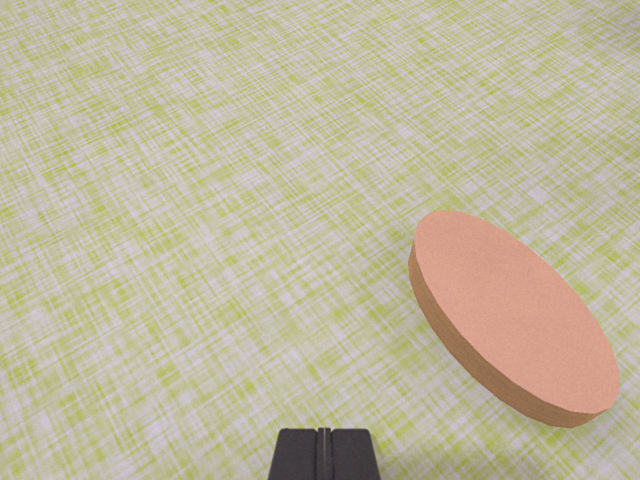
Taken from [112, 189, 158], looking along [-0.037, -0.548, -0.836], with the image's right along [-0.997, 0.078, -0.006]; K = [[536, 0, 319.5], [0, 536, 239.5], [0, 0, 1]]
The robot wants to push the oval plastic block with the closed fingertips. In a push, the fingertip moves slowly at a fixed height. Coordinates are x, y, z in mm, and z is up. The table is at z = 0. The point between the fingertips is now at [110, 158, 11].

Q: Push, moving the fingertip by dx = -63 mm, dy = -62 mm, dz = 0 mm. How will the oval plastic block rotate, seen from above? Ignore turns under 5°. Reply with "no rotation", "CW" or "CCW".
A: CW

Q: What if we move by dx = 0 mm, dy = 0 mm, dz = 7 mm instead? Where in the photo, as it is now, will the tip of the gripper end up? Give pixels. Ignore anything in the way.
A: [324, 444]
